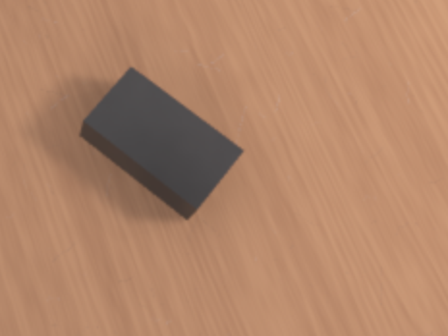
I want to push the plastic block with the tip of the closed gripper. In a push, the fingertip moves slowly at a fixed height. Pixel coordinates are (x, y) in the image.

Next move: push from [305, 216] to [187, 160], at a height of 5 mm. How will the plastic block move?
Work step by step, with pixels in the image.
In the image, it goes mostly left.
The center of mass is at [159, 142]. Projected to the push's height, it's at [157, 146].
The push's line passes through the center of mass.
Pushing left, through the center of mass, slides it with almost no turn.
Answer: It slides along with almost no turn.
